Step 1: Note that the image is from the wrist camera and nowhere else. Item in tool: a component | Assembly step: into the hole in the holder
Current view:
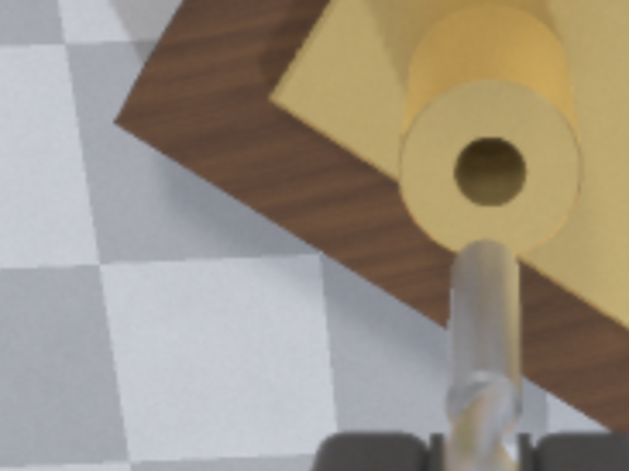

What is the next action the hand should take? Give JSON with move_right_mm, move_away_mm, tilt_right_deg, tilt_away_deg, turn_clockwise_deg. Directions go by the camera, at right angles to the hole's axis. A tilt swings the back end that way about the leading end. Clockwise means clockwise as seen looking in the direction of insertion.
{"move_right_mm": 0.5, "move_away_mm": -0.3, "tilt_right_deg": 0, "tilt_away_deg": 0, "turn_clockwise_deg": 0}
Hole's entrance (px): (490, 172)
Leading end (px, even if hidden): (485, 268)
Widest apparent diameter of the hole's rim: 73 px
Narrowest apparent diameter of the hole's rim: 70 px
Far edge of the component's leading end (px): (485, 293)
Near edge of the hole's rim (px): (490, 136)
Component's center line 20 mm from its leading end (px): (484, 350)
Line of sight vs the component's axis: 21°
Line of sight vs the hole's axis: 19°
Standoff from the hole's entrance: 28.5 mm
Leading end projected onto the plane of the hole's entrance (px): (485, 174)
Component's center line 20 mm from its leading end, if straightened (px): (485, 350)
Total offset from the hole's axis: 0.6 mm
